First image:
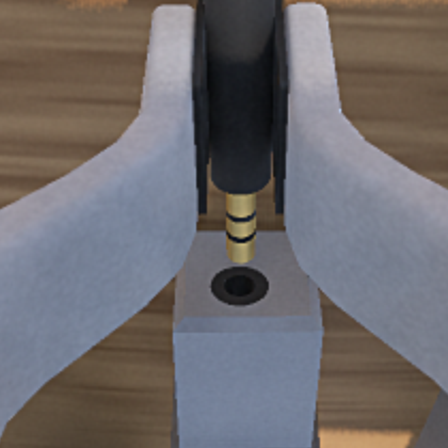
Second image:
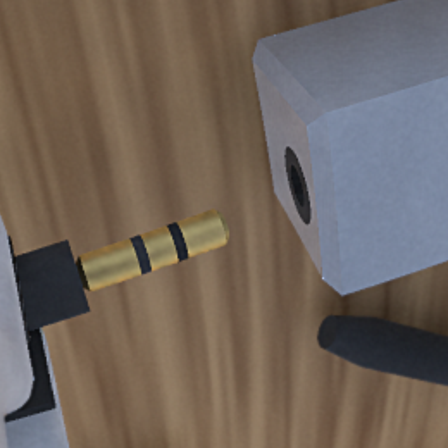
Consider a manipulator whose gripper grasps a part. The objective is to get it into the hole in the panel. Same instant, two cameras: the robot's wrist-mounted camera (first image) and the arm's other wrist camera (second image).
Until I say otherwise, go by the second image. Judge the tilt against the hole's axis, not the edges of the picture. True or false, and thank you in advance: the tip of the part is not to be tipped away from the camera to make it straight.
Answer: True

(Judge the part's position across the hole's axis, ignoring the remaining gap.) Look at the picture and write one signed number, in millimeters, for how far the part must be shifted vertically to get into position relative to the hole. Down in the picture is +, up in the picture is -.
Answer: -1.7 mm

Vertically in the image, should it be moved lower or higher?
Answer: Higher

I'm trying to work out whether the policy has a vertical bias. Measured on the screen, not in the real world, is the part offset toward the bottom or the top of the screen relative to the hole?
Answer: Bottom

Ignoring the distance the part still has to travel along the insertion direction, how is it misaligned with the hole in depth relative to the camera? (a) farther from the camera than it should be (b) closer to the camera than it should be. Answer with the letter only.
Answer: b

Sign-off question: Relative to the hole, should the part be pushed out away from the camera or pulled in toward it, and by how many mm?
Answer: Out away from the camera, 2.6 mm

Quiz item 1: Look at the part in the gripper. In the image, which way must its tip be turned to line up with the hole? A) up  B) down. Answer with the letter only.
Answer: B

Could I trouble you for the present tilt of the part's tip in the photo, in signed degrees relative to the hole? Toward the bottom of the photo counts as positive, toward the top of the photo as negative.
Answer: -5°

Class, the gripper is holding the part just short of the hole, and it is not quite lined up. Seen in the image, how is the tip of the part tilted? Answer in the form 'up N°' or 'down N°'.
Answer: up 5°
